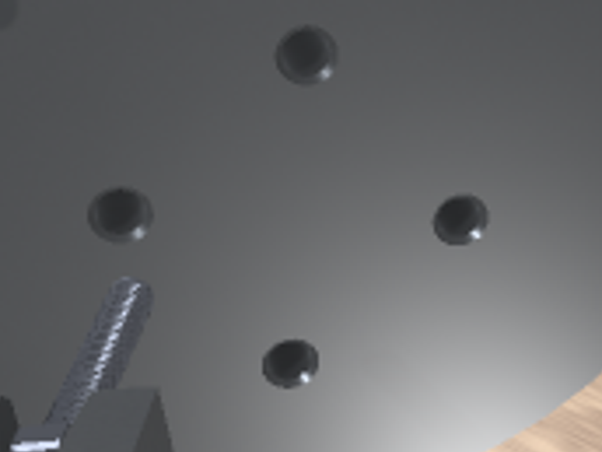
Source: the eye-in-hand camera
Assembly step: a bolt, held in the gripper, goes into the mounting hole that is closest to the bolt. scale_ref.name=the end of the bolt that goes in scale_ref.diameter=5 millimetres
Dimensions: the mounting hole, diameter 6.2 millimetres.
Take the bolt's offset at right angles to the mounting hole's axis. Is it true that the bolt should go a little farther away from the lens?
Yes
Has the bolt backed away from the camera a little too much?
No
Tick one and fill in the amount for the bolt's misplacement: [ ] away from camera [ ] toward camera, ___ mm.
Toward camera, 2.8 mm
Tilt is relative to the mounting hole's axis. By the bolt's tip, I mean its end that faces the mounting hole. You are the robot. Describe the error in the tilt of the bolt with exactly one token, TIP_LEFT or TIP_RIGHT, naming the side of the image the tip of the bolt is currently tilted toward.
TIP_RIGHT
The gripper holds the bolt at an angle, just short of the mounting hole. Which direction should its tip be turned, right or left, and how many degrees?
Left, 17.6 degrees
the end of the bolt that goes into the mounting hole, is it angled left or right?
right
